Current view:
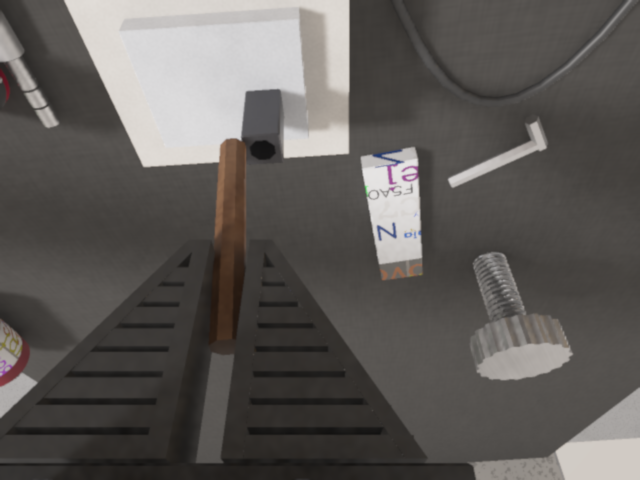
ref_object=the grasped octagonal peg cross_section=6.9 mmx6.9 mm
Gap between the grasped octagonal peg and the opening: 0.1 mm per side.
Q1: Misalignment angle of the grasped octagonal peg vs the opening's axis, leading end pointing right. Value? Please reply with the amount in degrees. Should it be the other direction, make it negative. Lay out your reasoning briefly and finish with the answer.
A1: Leading end at [233, 147]
50 mm back along its center line: [228, 303]
If it were straight, that would be at [214, 304]
The difference has a component of 13.9 px right
At about 4.86 px/mm, that's 13.9 / 4.86 = 2.9 mm
Its rear end leans asin(2.9 / 50) = 3° that way, so its leading end points left
=> -3
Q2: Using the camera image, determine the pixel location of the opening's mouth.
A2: [262, 150]
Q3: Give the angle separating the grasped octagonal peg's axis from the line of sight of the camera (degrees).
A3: 40 degrees
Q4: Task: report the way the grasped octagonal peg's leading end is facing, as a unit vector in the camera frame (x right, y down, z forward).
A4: [-0.10, -0.78, 0.62]
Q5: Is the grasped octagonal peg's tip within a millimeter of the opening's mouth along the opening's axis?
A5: yes
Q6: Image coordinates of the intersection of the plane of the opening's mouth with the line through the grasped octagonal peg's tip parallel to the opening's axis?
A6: [233, 147]
